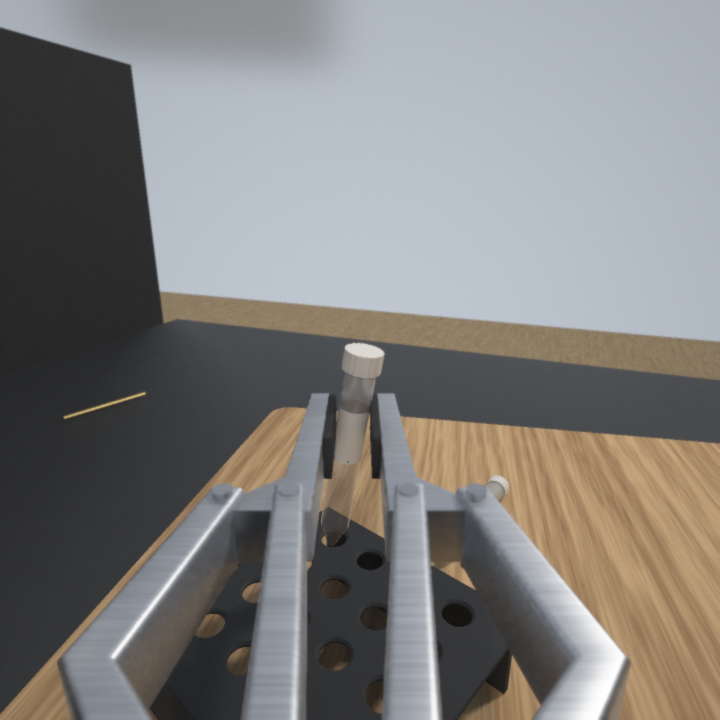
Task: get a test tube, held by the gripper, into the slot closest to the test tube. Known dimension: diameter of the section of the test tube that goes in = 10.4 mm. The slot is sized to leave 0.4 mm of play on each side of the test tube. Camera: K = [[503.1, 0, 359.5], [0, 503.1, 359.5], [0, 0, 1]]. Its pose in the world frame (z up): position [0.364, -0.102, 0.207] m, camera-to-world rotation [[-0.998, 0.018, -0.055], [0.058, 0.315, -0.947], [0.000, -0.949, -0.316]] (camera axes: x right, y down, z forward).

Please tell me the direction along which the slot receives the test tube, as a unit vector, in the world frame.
[0.00, 0.00, -1.00]
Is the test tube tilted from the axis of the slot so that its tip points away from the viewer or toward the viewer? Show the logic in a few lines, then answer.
Tip at [331, 543]
50 mm back along its center line: [351, 428]
If it were straight, that would be at [328, 423]
The difference has a component of 3.7 px toward the viewer
At about 1.27 px/mm, that's 3.7 / 1.27 = 2.9 mm
Its upper end leans asin(2.9 / 50) = 3° that way, so its tip points away from the viewer
Answer: Away
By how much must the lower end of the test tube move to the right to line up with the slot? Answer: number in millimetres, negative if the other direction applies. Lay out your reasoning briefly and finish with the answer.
Tip at [331, 543], slot at [334, 587]
Gap along the axis ≈ 19.6 mm
Pushed straight in, it lands at [332, 585]
Its miss has a component of 2.1 px to the left
Scale that way ≈ 2.56 px/mm
Offset = 2.1 / 2.56 = 0.8 mm
Answer: 0.8
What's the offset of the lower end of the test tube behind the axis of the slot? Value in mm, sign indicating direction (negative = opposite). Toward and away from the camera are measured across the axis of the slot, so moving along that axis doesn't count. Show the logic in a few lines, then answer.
Tip at [331, 543], slot at [334, 587]
Gap along the axis ≈ 19.6 mm
Pushed straight in, it lands at [332, 585]
Its miss has a component of 1.8 px away from the viewer
Scale that way ≈ 1.89 px/mm
Offset = 1.8 / 1.89 = 1.0 mm
Answer: 1.0
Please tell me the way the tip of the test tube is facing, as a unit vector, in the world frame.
[0.15, -0.06, -0.99]
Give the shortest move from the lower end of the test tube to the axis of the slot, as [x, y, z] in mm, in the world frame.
[-0.8, 0.9, 0.0]
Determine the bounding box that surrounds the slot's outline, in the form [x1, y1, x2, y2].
[319, 576, 348, 598]
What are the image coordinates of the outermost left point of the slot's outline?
[319, 587]
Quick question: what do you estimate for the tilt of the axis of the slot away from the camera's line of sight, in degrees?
47
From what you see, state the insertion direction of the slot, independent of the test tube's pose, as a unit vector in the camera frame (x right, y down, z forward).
[0.00, 0.95, 0.32]
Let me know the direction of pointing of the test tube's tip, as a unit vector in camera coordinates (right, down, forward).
[-0.16, 0.92, 0.36]
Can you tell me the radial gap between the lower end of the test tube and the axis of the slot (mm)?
1.2
